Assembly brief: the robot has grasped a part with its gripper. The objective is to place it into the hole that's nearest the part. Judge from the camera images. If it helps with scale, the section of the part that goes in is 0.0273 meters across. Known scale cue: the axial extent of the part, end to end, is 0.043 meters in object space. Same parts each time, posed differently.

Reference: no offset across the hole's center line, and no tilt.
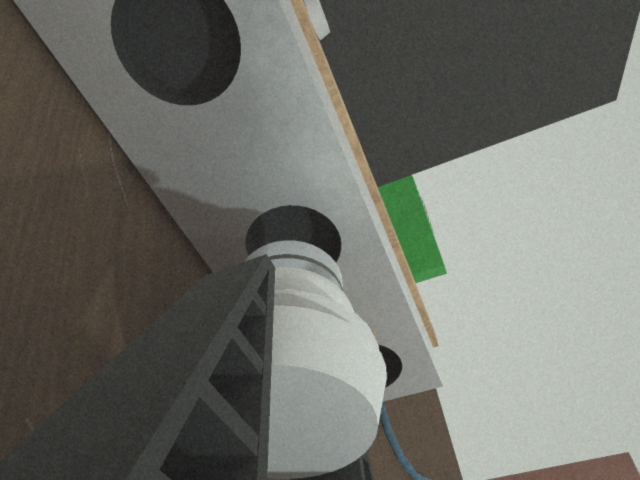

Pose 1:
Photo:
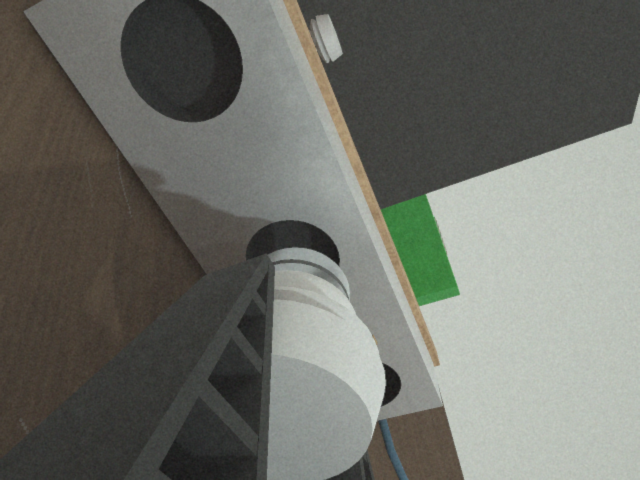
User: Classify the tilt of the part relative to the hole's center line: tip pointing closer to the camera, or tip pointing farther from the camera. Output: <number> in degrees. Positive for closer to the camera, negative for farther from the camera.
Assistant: -2
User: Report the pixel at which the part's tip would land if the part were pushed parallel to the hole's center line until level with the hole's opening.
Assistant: (302,257)

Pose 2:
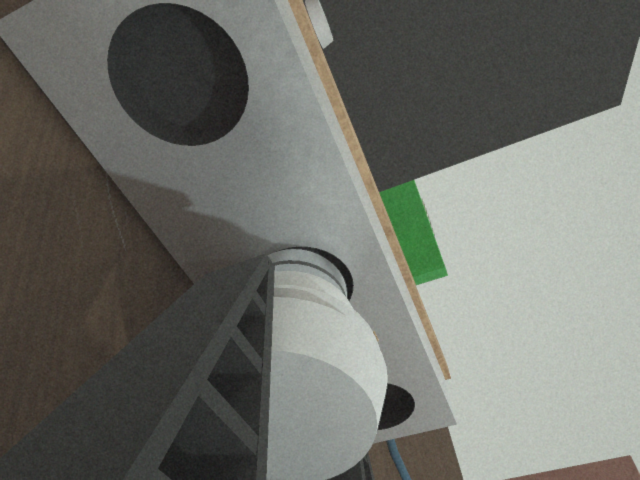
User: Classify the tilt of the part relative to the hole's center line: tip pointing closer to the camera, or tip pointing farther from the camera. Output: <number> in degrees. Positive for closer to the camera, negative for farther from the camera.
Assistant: -6
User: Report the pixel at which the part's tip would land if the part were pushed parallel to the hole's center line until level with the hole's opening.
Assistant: (296,284)

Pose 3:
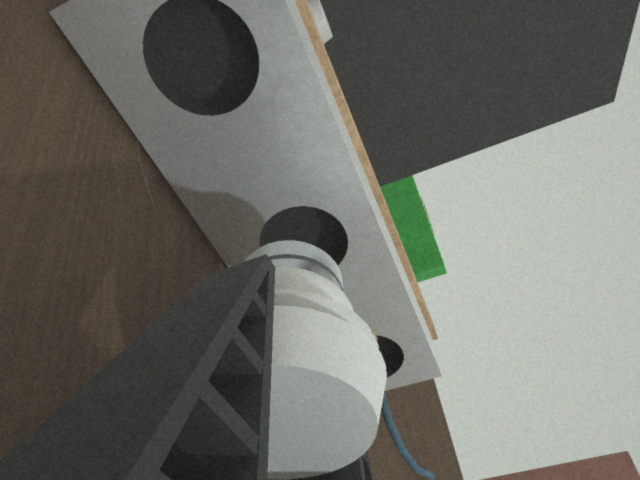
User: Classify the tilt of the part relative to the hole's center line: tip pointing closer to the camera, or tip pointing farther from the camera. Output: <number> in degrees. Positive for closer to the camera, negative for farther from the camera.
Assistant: 0
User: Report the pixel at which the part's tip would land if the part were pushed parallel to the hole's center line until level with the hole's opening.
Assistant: (295,229)

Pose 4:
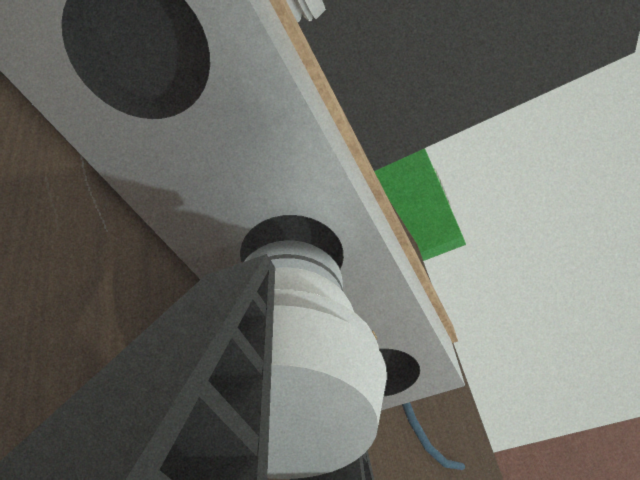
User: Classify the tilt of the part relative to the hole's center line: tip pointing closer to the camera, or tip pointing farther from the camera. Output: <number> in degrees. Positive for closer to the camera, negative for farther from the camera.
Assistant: -3
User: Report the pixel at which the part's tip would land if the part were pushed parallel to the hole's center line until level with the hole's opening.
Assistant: (291,265)

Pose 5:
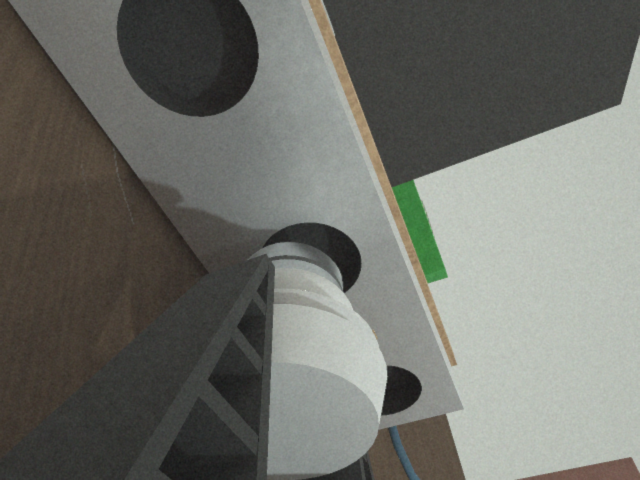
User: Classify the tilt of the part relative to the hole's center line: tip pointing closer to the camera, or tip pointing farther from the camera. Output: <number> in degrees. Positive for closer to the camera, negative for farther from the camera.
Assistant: -1
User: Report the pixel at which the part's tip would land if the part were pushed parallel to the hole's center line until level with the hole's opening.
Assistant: (291,269)

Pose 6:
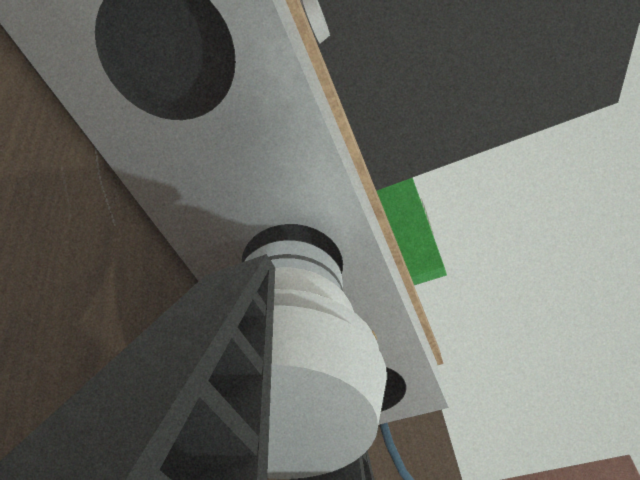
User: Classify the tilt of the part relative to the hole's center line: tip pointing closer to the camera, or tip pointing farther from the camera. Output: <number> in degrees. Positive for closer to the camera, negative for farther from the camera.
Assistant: 0
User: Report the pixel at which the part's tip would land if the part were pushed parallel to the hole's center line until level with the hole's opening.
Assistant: (292,265)

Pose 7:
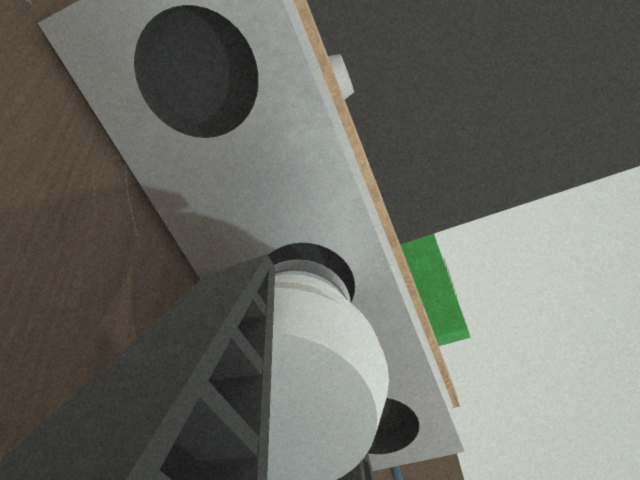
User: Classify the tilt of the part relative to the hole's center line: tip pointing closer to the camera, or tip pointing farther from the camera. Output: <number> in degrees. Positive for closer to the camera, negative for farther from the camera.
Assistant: -6
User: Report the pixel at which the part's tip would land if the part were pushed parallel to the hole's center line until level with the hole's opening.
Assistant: (302,293)
